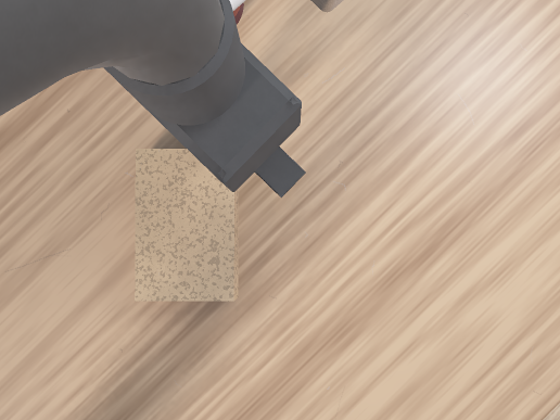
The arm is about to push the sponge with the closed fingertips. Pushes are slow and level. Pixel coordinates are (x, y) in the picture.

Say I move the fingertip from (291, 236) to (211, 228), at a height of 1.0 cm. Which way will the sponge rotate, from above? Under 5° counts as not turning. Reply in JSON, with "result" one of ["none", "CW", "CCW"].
{"result": "none"}

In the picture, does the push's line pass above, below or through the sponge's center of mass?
Through it

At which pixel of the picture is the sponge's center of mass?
(188, 225)
